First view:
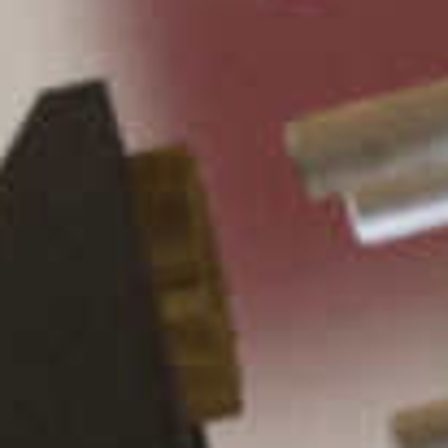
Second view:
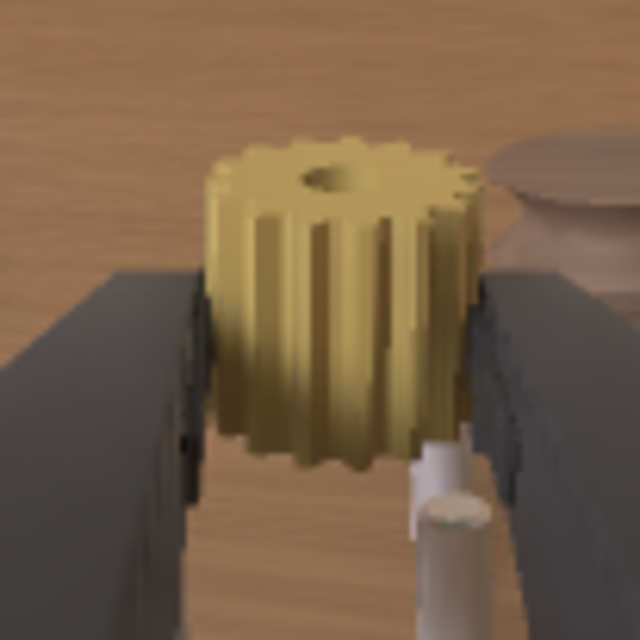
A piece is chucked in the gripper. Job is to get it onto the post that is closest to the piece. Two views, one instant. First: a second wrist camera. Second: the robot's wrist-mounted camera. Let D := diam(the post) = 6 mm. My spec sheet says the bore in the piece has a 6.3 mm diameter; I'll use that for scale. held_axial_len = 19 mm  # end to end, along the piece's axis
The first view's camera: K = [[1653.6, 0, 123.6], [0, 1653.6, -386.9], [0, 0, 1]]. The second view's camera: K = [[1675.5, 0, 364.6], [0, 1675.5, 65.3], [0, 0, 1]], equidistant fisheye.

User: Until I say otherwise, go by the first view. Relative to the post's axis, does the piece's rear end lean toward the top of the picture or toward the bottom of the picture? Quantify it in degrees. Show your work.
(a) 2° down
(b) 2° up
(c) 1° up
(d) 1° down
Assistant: Leading end at (213,274)
10 mm back along its center line: (92,300)
If it were straight, that would be at (94,305)
The difference has a component of 5.5 px toward the top of the picture
At about 13.38 px/mm, that's 5.5 / 13.38 = 0.4 mm
Its rear end leans asin(0.4 / 10) = 2° that way, so its leading end points toward the bottom of the picture
Answer: b

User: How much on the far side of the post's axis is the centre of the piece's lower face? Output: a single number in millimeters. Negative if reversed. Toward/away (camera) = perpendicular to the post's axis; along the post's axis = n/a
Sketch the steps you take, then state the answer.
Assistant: The first view: leading end at (213,274), post at (295,161)
The second view: leading end at (340,408), post at (453,506)
Let g be the gap along the axis, d the offset away from the first view's camera, and s the offset downward in the first view
s ≈ 6.6 mm
In the first view it looks 8.7 mm out along the axis: 1.0 g - 0.1 d = 8.7
In the second view it looks -8.5 mm across the axis (right is positive): -0.64 d - 0.77 s = -8.5
Solving: g = 9.2 mm, d = 5.3 mm
Answer: 5.3

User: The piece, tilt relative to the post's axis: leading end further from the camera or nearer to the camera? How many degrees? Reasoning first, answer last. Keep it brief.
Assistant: Leading end at (213,274)
10 mm back along its center line: (92,300)
If it were straight, that would be at (94,305)
The difference has a component of 1.7 px nearer to the camera
At about 2.86 px/mm, that's 1.7 / 2.86 = 0.6 mm
Its rear end leans asin(0.6 / 10) = 3° that way, so its leading end points further from the camera
Answer: Further, 3°
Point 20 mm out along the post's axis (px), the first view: (51,225)
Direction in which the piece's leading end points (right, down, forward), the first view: [0.97, -0.23, -0.07]
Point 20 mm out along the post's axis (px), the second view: (444,276)
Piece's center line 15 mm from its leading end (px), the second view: (343,230)
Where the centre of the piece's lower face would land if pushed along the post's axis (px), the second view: (347,510)
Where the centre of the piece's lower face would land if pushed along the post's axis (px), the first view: (325,246)
